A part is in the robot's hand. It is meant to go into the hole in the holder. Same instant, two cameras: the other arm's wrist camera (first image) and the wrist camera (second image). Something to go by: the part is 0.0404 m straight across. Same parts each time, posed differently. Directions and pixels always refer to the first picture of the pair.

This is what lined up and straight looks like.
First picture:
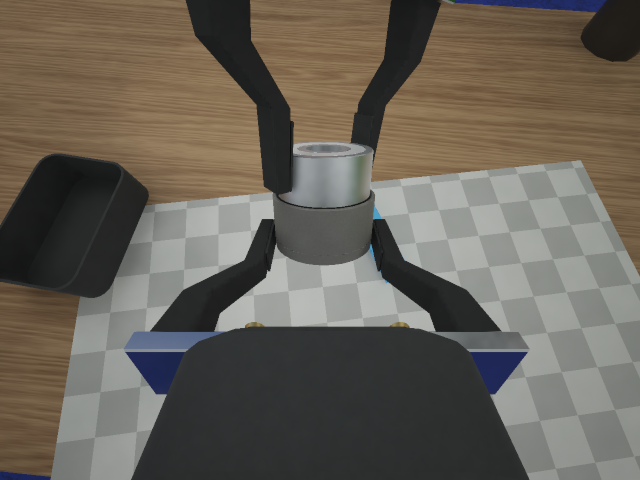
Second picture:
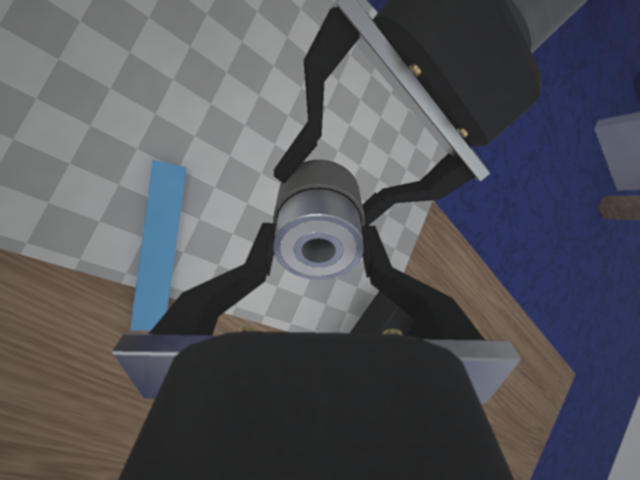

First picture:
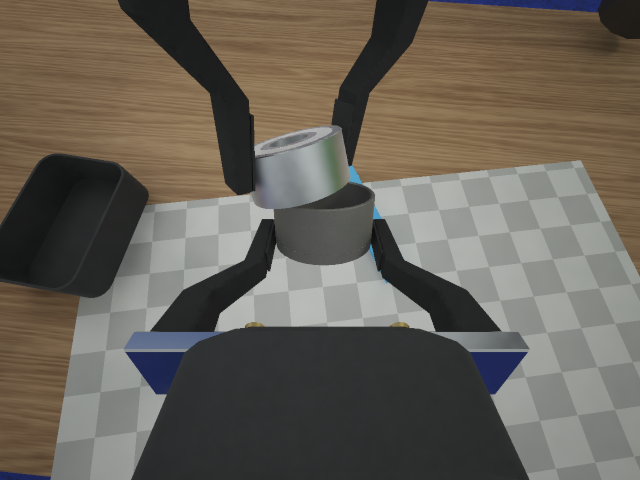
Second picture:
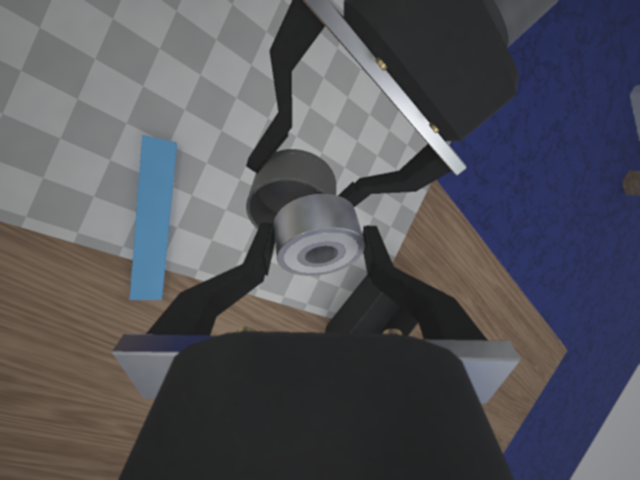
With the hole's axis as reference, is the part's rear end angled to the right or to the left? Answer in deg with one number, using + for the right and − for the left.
-13.7
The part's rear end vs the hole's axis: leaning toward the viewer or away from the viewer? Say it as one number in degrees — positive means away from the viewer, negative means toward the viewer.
-2.4
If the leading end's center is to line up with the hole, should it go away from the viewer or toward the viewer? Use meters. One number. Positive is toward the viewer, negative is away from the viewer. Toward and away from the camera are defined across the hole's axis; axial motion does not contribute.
-0.0084
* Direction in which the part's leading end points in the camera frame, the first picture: [0.24, 0.84, 0.48]

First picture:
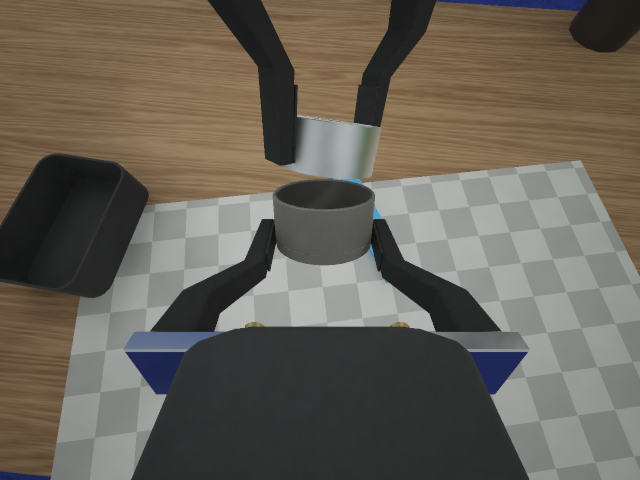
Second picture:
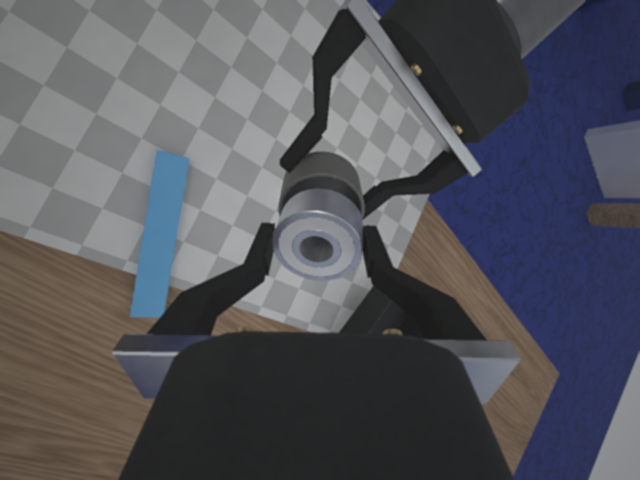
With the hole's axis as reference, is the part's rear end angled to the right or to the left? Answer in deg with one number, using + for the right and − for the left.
7.2
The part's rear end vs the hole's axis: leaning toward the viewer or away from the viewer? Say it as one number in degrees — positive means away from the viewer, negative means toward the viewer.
2.8
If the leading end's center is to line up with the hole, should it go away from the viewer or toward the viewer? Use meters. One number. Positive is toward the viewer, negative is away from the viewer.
-0.0003
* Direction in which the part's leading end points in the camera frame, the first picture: [-0.13, 0.90, 0.41]
